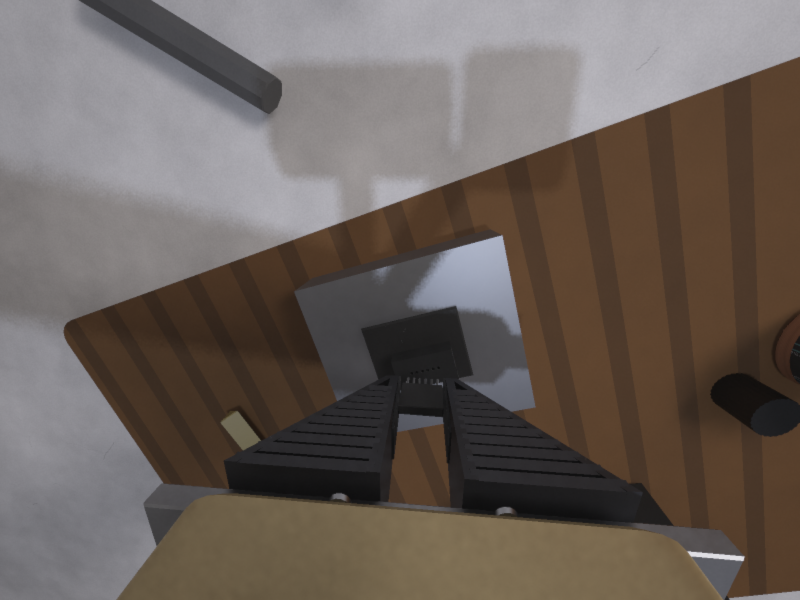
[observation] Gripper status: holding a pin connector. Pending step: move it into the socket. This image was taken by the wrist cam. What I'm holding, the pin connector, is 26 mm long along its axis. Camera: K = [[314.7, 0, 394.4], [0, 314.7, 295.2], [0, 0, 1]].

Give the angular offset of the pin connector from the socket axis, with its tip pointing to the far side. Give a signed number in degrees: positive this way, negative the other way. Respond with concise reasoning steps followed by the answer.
If it were straight, the pin connector would be seen about 32° from end-on
It's seen about 25° from end-on
Its back end leans 32 - 25 = 7° to the near side, so its tip points to the far side
Answer: 7
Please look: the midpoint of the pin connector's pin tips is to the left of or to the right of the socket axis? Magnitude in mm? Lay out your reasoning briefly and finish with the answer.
Tip at (422, 379), socket at (424, 370)
Gap along the axis ≈ 6.9 mm
Pushed straight in, it lands at (422, 370)
Its miss has a component of 2.1 px left
Scale that way ≈ 2.18 px/mm
Offset = 2.1 / 2.18 = 1.0 mm
Answer: Left, 1.0 mm
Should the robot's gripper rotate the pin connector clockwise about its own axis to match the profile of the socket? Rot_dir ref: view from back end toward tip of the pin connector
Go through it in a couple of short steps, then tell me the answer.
Across its tip, its midline runs from (407, 378) to (438, 380)
Matched to the socket, that would run from (408, 382) to (437, 376)
So it's rolled about 16° clockwise
Answer: No
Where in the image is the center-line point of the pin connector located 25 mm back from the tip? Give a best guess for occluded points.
(420, 409)
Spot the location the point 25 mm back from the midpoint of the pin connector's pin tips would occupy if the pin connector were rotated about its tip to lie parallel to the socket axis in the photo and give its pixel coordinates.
(422, 417)
